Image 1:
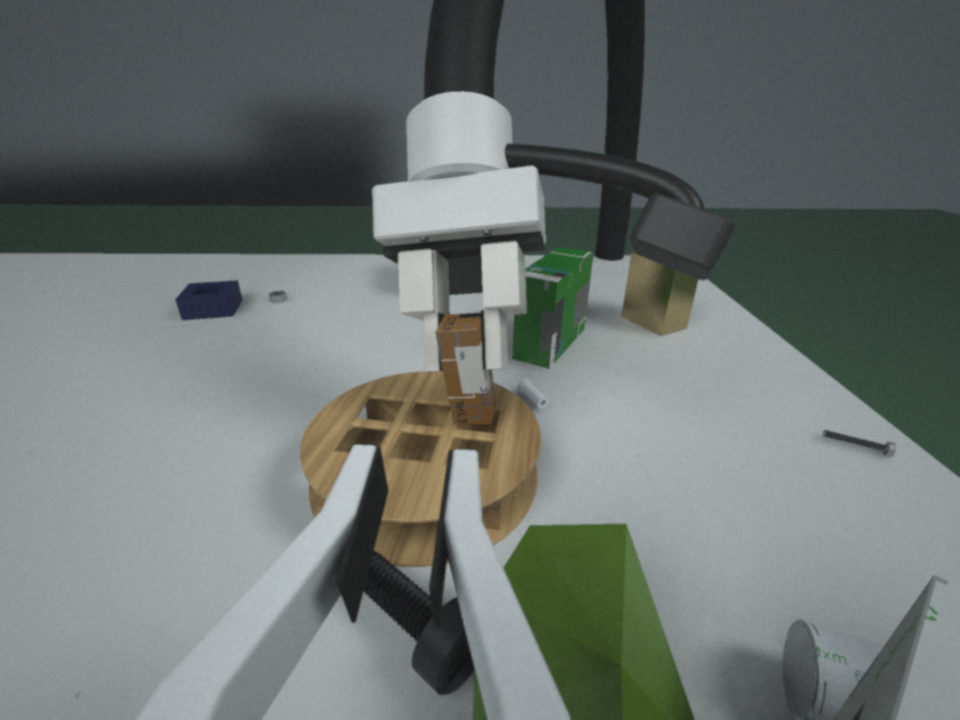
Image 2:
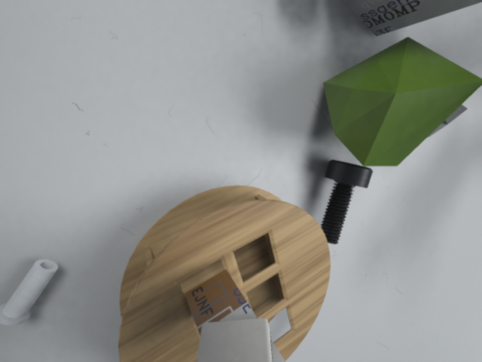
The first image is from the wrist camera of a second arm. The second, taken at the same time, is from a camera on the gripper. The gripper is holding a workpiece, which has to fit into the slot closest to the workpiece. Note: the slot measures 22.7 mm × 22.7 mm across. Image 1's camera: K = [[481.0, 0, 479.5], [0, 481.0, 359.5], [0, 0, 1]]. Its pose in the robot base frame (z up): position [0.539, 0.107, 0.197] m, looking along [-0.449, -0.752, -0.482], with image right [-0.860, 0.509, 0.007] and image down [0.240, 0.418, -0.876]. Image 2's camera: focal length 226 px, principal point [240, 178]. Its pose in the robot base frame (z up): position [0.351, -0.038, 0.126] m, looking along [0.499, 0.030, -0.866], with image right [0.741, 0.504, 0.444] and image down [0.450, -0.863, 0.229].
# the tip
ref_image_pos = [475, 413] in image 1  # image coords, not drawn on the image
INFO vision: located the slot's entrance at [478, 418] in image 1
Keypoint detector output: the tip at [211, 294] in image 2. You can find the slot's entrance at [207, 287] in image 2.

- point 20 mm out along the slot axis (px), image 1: [479, 389]
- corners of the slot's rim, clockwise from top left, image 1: [463, 405], [500, 409], [495, 431], [456, 427]
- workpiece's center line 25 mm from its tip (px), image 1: [469, 376]
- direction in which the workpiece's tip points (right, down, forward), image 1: [0.14, 0.87, 0.46]
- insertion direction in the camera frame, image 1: [-0.01, 0.88, 0.48]
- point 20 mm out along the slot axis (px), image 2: [222, 317]
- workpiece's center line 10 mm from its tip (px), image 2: [219, 310]
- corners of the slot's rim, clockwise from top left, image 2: [178, 283], [221, 259], [232, 291], [193, 315]
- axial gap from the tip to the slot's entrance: 3.3 mm
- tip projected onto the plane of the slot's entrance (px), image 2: [208, 290]
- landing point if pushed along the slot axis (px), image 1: [475, 418]

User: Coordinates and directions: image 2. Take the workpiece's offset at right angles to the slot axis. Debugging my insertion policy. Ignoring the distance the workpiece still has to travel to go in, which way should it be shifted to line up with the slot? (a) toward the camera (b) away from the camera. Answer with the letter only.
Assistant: a

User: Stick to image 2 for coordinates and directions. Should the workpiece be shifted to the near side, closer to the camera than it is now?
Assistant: Yes

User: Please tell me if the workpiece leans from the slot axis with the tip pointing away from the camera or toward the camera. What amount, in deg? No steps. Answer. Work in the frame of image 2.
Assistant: toward, 8°

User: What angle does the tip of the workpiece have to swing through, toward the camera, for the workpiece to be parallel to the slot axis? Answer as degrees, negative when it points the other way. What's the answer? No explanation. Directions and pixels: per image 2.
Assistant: -8

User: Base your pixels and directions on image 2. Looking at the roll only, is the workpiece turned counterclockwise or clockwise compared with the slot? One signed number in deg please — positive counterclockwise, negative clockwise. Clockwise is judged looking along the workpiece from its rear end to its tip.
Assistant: 0

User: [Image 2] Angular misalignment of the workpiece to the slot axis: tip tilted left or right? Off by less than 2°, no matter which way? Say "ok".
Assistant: ok

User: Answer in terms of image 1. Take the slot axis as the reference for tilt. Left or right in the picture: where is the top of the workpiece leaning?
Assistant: Left

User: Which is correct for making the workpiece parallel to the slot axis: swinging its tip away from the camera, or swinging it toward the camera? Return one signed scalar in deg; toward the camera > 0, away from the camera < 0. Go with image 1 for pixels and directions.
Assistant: -1
